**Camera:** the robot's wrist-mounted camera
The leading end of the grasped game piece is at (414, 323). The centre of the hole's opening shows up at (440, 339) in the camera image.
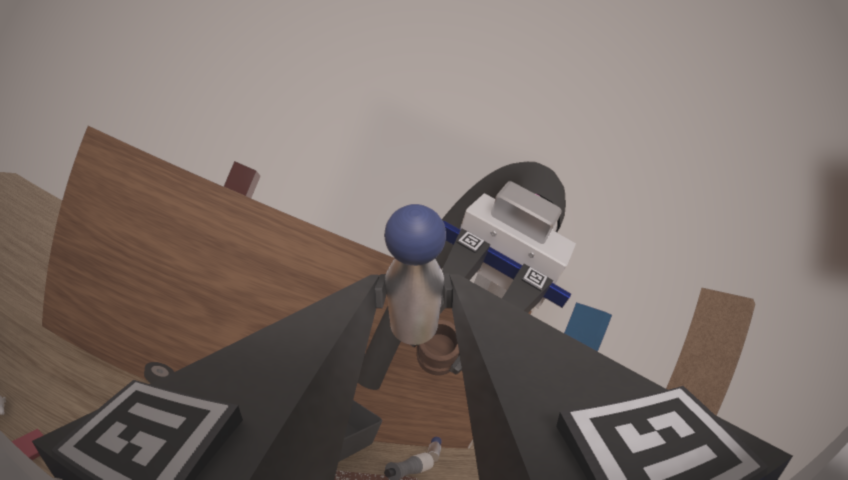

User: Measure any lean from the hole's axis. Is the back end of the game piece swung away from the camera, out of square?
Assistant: Yes

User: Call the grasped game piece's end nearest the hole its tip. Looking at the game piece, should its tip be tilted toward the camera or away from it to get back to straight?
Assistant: away

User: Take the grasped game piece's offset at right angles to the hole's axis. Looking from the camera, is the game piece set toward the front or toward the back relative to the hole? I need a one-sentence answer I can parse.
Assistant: It is set toward the front.

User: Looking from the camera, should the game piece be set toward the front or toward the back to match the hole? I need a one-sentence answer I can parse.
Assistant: It should be set toward the back.
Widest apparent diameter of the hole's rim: 34 px
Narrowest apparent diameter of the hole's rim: 32 px
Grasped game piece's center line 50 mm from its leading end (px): (415, 243)
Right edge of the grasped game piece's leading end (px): (436, 325)
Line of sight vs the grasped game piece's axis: 26.7°
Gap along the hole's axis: 55.3 mm
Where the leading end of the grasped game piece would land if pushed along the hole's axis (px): (415, 359)
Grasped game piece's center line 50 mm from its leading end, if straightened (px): (411, 258)
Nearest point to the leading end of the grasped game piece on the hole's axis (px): (447, 298)
